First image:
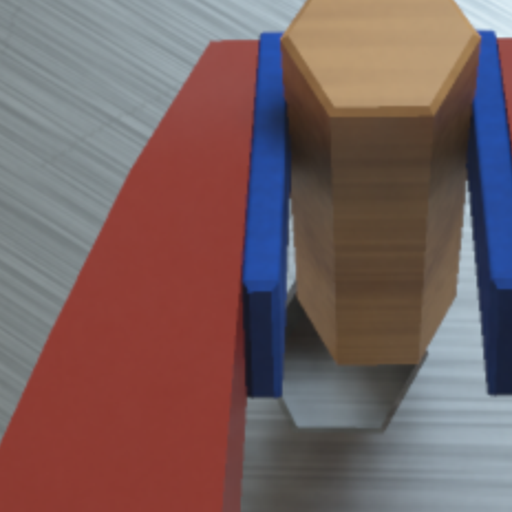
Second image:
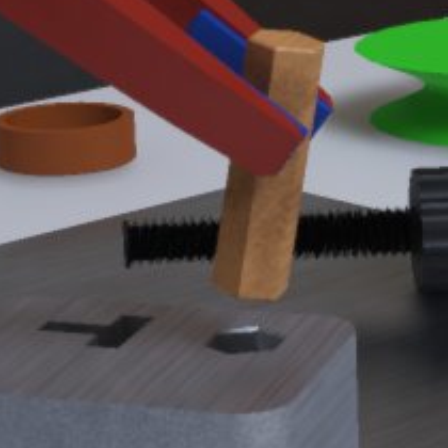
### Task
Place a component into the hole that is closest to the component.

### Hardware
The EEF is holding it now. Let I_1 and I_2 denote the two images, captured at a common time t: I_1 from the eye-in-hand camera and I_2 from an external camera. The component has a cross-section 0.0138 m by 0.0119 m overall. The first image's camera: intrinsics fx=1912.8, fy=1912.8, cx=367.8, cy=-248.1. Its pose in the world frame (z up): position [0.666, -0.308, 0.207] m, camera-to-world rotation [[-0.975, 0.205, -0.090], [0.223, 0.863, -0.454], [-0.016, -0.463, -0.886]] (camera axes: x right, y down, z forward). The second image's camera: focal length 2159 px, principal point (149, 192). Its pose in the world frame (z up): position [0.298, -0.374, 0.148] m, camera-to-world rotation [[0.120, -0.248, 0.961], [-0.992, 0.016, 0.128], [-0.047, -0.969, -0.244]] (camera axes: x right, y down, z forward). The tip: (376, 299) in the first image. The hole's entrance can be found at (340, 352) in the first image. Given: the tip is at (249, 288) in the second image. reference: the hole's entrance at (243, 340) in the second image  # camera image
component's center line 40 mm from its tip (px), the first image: (380, 73)
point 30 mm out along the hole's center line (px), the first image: (329, 280)
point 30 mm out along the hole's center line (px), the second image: (237, 177)
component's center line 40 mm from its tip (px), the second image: (282, 70)
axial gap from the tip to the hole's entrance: 10.9 mm
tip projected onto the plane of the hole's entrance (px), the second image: (251, 347)
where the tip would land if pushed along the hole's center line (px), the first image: (378, 324)
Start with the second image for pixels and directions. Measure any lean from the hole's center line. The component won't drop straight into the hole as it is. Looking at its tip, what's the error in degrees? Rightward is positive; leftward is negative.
-10°
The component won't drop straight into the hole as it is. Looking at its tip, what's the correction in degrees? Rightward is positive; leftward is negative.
+10°
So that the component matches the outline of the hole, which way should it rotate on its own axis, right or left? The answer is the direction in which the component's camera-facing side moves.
left
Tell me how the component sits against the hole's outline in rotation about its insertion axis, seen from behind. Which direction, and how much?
Counterclockwise, 2 degrees
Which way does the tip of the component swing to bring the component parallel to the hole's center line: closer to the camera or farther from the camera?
closer
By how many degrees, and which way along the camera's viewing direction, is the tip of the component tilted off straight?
4° away from the camera
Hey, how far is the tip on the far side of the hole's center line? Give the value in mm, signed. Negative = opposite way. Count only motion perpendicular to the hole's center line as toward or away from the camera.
-4.1
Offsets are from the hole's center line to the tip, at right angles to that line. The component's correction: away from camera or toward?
Away from the camera.
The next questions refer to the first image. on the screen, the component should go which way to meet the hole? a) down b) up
a
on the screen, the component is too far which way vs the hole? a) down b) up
b
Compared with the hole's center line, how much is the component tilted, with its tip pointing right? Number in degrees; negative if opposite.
-1
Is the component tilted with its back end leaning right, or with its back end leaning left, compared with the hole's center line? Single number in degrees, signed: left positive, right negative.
-1
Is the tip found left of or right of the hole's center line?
right
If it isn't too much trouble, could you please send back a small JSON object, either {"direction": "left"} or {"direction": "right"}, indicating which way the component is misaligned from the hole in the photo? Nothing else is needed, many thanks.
{"direction": "right"}
